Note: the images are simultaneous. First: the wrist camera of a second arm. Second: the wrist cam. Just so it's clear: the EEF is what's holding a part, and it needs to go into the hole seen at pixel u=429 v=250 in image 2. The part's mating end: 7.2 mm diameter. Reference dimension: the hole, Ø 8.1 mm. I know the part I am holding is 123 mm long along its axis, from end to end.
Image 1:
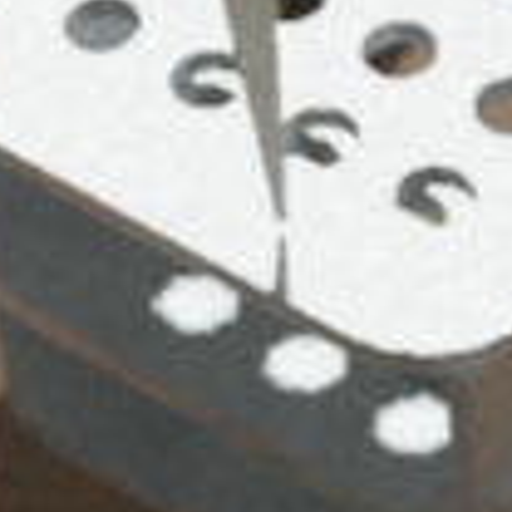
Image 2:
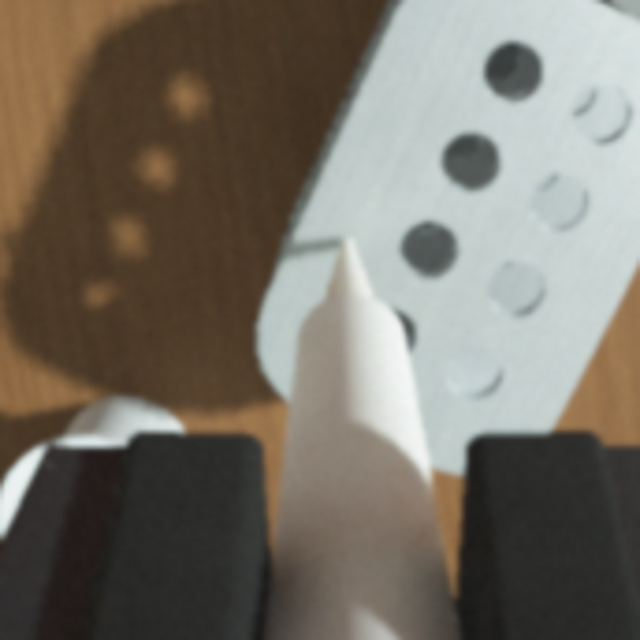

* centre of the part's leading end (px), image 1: (281, 218)
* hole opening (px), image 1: (319, 136)
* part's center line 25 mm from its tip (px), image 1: (253, 33)
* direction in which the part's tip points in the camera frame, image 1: [0.10, 0.72, 0.69]
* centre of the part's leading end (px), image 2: (346, 243)
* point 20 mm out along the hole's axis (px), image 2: (436, 292)
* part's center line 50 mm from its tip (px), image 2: (350, 349)
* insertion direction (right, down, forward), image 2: [0.01, -0.20, 0.98]
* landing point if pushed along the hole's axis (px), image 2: (346, 241)
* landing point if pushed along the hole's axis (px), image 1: (282, 226)

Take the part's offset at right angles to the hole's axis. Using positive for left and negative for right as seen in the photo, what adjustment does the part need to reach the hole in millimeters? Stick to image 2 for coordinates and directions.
-11 mm

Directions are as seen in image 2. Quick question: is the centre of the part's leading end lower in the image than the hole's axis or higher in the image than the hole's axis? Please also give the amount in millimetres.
higher, 1 mm

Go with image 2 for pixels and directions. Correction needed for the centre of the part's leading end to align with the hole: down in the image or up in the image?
down

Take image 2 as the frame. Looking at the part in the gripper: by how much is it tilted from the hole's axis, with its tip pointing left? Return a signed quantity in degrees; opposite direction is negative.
1.9

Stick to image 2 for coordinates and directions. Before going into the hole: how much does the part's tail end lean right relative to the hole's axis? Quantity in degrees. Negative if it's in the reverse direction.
1.9

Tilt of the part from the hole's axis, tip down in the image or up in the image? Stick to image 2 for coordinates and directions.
down
